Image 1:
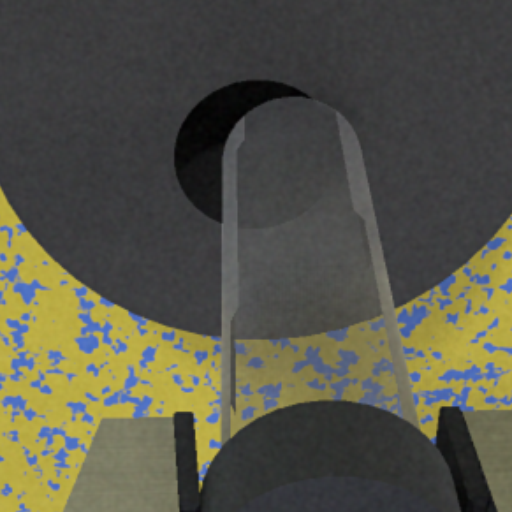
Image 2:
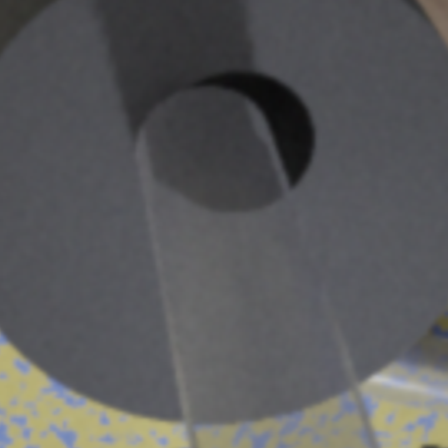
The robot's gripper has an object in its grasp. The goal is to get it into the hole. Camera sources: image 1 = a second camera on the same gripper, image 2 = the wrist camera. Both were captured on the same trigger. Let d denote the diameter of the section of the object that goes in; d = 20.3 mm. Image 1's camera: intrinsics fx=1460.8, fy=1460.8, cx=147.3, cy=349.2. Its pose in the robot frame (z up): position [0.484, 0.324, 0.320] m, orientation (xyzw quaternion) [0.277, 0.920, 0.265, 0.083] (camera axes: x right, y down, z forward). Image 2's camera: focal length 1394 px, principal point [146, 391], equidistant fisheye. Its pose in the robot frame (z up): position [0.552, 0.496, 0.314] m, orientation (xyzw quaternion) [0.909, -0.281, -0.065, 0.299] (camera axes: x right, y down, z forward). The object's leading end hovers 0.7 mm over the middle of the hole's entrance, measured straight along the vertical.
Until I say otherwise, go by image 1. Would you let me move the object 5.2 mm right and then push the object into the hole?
No. That move goes the wrong way. Tilt the object's rear end 3.0° to the far side, pivoting on its leading end. Shift the object 5.2 mm left. Then push it straight in.
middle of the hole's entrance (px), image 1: [255, 156]
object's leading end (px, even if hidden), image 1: [291, 160]
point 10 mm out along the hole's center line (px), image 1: [259, 186]
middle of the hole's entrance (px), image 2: [237, 143]
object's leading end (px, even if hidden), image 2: [202, 144]
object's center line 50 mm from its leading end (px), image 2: [254, 337]
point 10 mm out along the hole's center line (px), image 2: [244, 172]
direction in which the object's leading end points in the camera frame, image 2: [-0.09, -0.61, 0.78]
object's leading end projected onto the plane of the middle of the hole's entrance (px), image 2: [202, 142]
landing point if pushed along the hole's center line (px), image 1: [291, 158]
